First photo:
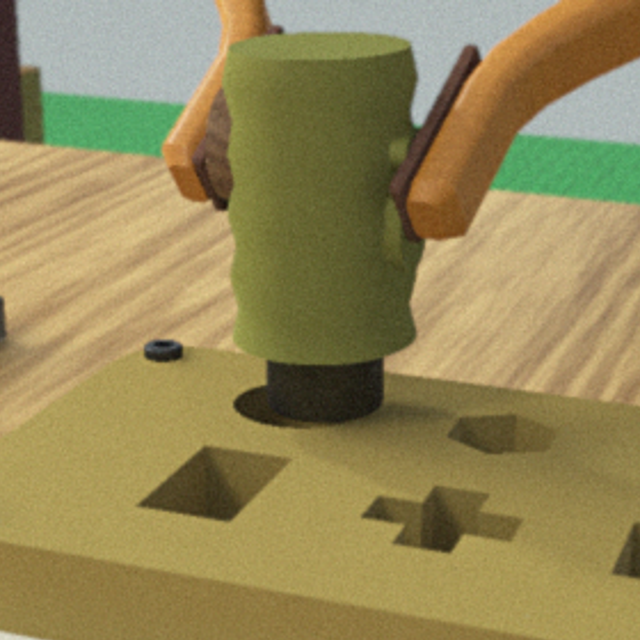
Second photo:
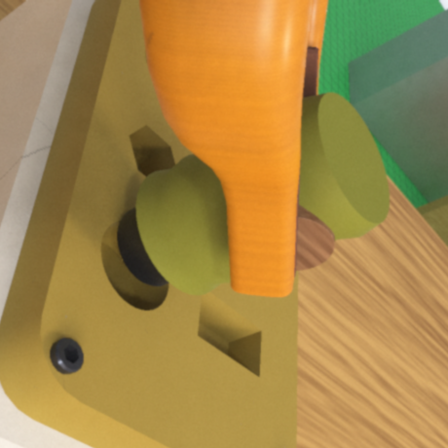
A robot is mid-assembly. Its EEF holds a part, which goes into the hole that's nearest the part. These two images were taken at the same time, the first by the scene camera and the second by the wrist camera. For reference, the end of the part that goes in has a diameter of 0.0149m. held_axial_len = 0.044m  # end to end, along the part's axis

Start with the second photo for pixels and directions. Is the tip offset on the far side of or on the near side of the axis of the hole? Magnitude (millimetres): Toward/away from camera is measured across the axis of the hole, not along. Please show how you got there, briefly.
The second photo: tip at (145, 248), hole at (136, 265)
The first photo: tip at (325, 403), hole at (299, 404)
Let g be the gap along the axis, d the offset away from the second photo's camera, and s the offset downward in the second photo
s ≈ -2.1 mm
In the second photo it looks 2.7 mm out along the axis: 0.79 g + 0.62 d + 0.01 s = 2.7
In the first photo it looks 0.2 mm out along the axis: 0.94 g - 0.31 d - 0.17 s = 0.2
Solving: g = 0.9 mm, d = 3.2 mm
=> Far side, 3.2 mm

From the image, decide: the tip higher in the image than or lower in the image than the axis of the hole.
Higher

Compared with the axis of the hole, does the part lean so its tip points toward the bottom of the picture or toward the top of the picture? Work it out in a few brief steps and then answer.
Tip at (145, 248)
30 mm back along its center line: (280, 190)
If it were straight, that would be at (279, 184)
The difference has a component of 5.6 px toward the bottom of the picture
At about 6.19 px/mm, that's 5.6 / 6.19 = 0.9 mm
Its rear end leans asin(0.9 / 30) = 2° that way, so its tip points toward the top of the picture
=> Up

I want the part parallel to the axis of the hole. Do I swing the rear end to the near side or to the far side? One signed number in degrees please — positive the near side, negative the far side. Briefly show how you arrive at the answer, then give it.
If it were straight, the part would be seen about 53° from end-on
It's seen about 52° from end-on
Its rear end leans 53 - 52 = 1° to the near side, so its tip points to the far side
=> -1

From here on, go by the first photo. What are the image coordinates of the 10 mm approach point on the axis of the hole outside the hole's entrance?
(300, 329)

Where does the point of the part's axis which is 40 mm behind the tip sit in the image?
(320, 81)

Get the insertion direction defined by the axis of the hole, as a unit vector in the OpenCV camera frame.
[-0.01, 0.90, 0.43]

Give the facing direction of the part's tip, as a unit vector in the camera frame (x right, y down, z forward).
[0.02, 0.90, 0.43]

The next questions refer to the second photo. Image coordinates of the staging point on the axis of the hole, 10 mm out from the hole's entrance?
(178, 245)

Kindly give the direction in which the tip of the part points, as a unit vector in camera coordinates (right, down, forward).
[-0.81, 0.30, 0.50]

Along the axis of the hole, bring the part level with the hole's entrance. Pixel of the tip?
(141, 250)

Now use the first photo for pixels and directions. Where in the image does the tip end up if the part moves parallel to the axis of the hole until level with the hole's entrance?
(325, 410)

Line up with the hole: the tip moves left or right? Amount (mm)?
Left, 3.4 mm

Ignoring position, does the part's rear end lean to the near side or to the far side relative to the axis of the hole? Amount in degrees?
0 degrees
